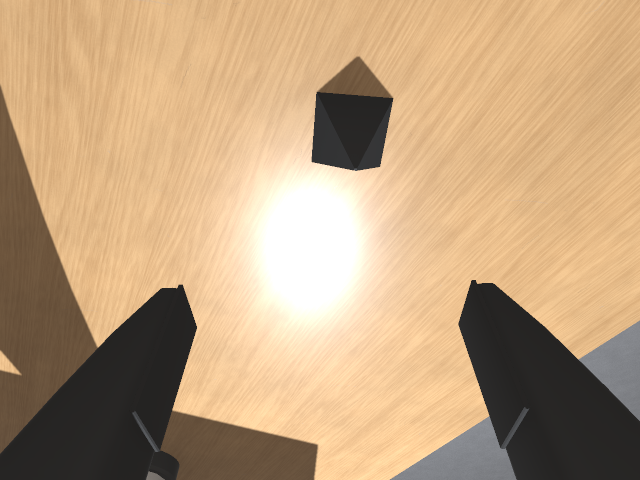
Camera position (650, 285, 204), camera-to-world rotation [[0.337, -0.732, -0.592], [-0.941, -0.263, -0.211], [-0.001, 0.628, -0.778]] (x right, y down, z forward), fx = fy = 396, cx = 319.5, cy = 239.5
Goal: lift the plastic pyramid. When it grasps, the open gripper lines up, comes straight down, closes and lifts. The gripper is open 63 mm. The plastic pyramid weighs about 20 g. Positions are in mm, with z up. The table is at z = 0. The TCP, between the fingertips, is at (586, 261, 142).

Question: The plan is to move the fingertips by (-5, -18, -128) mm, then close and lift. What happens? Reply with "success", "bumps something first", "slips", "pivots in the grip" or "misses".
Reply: success

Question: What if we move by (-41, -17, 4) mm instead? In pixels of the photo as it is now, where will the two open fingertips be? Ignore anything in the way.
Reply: (224, 417) and (440, 415)

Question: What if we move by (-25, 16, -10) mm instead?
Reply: (130, 322) and (354, 319)

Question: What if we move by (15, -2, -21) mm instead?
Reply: (227, 205) and (480, 201)

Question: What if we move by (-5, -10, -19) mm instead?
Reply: (239, 274) and (463, 271)

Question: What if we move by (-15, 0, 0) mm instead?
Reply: (182, 343) and (431, 340)

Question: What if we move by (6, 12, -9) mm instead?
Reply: (154, 247) and (425, 243)

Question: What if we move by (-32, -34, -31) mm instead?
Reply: (296, 319) and (473, 317)

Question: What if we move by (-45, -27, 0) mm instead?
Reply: (257, 417) and (459, 415)
